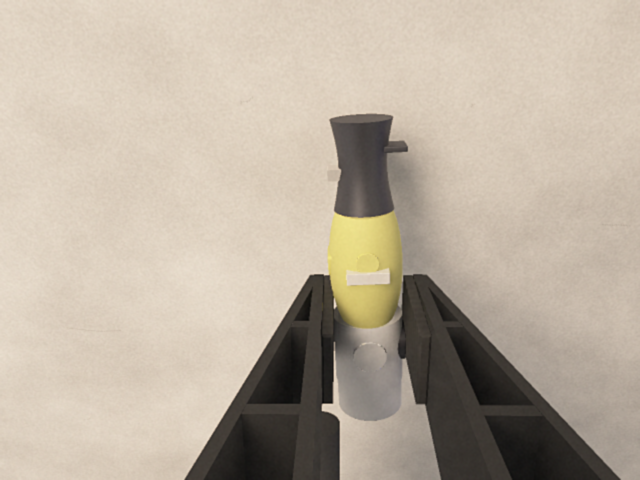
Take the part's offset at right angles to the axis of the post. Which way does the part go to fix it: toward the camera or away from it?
Toward the camera, 5.0 mm.

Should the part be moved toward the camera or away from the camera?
toward the camera

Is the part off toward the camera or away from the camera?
away from the camera

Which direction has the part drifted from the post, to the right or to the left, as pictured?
It has drifted to the right.

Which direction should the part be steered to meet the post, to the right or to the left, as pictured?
It should be steered to the left.

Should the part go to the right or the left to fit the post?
It should go to the left.

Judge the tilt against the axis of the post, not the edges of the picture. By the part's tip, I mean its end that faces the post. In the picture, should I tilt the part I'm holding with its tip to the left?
Yes
